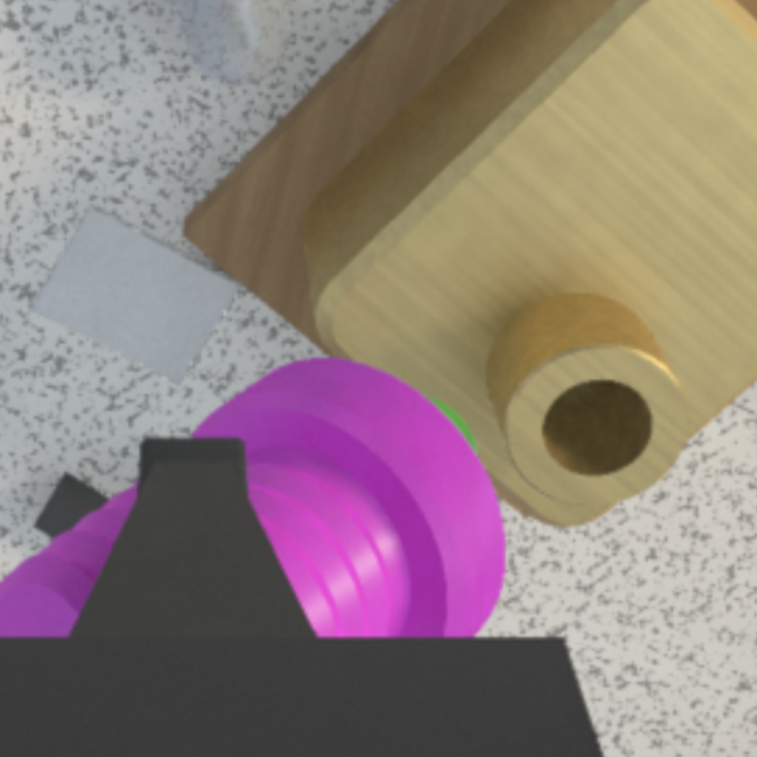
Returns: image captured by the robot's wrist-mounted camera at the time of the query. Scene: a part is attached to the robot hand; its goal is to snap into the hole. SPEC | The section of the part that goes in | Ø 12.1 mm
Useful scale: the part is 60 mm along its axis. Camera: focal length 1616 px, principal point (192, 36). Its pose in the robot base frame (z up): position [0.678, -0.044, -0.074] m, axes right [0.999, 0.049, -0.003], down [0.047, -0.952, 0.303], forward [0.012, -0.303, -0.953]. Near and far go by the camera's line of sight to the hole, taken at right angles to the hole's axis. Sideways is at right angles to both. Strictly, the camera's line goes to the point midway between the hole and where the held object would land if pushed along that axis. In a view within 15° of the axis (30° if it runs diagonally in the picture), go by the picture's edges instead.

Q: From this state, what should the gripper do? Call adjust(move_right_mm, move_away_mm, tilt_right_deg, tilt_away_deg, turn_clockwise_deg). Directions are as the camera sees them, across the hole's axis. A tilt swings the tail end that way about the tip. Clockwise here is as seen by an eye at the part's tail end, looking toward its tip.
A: adjust(18.5, 22.1, 31, 16, 0)
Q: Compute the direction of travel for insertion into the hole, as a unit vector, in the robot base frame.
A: [0.00, 0.00, -1.00]
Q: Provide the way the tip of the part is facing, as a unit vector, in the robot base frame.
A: [0.56, -0.02, -0.82]
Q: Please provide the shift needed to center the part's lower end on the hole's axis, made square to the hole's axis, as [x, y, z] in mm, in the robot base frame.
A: [25.7, -13.1, 0.0]
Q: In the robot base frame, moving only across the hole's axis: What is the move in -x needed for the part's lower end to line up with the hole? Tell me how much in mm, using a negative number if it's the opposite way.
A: -26
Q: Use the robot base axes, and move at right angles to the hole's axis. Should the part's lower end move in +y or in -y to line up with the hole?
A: -y
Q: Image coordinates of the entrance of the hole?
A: (597, 428)
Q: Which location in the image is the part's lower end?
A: (427, 447)
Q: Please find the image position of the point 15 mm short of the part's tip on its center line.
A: (356, 510)
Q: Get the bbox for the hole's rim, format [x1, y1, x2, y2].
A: [542, 379, 652, 475]
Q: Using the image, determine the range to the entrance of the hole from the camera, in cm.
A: 20.8 cm
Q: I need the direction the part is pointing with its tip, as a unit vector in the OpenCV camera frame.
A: [0.57, -0.20, 0.80]
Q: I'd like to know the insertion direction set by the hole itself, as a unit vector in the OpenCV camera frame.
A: [0.00, -0.30, 0.95]
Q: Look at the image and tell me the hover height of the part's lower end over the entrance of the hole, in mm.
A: 27
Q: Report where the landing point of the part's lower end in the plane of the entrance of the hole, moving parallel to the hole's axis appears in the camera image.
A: (396, 322)
